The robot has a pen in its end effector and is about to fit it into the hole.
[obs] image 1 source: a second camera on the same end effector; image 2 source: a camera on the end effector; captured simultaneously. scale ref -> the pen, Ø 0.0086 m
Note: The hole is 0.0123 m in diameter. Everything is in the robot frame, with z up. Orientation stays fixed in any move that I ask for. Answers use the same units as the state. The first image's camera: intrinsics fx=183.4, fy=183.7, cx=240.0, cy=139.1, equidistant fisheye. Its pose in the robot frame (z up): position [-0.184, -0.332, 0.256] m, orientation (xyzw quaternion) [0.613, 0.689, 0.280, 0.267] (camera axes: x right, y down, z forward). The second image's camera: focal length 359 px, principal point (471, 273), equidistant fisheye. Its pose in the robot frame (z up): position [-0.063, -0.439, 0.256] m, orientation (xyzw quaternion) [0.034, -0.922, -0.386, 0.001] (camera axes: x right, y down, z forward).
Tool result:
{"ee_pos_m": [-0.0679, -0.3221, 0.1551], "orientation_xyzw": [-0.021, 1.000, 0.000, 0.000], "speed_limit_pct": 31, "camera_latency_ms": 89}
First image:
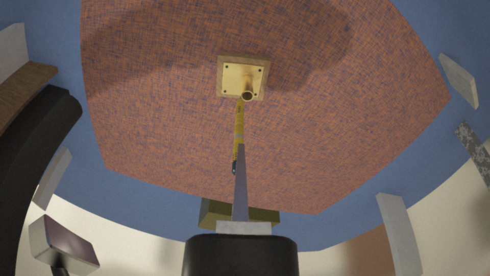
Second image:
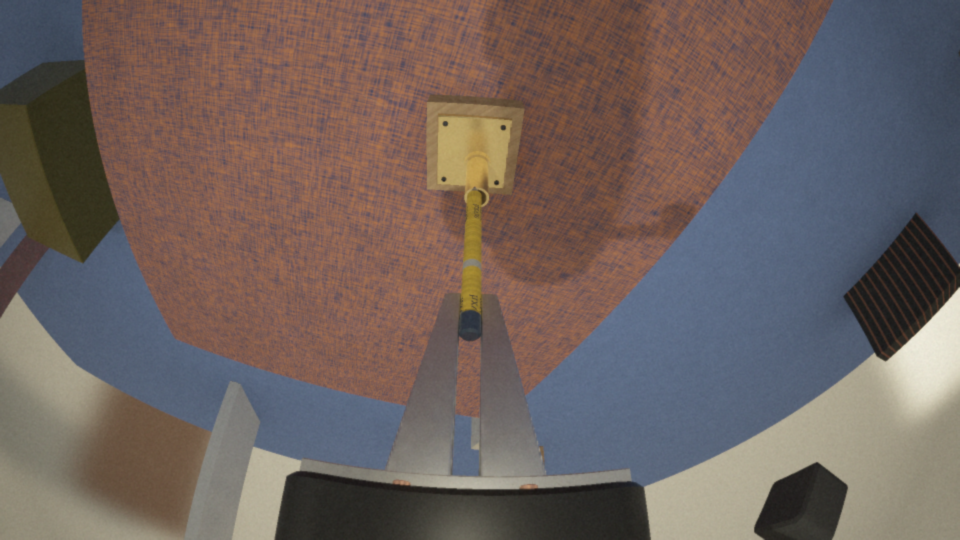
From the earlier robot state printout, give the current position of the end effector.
[-0.0679, -0.3221, 0.1551]
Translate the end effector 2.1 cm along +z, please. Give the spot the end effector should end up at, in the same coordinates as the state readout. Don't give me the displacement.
[-0.0679, -0.3221, 0.1761]
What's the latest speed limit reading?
31%
